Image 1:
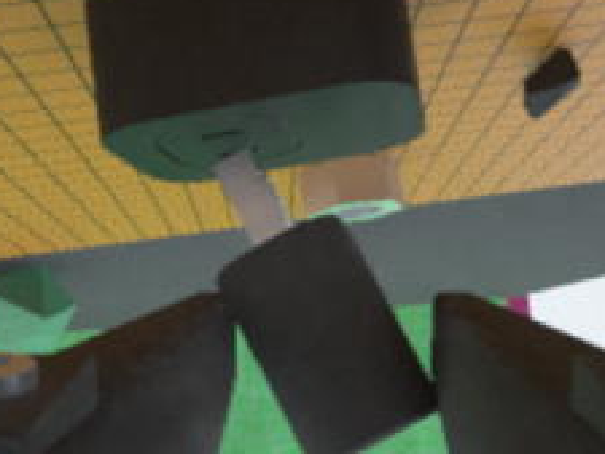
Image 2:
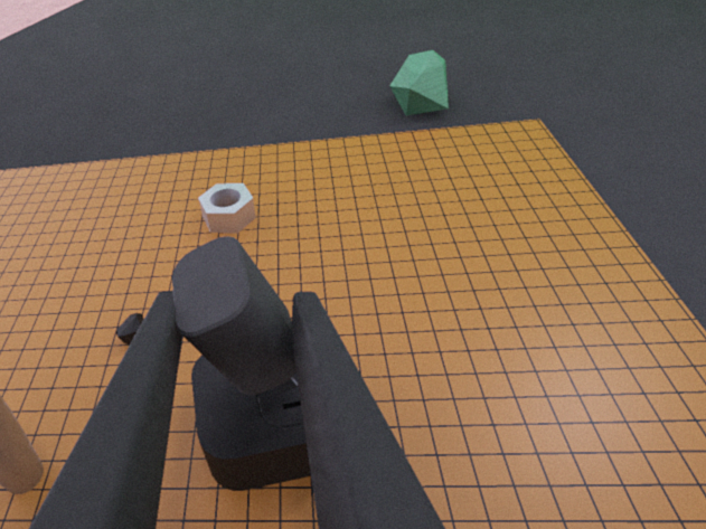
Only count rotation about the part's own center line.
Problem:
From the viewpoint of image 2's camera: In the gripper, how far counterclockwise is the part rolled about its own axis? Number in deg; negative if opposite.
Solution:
8.7

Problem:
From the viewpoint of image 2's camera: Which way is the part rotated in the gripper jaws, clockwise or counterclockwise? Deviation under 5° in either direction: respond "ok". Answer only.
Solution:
counterclockwise

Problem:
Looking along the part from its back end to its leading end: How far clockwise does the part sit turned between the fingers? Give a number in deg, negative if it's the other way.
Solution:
-8.7
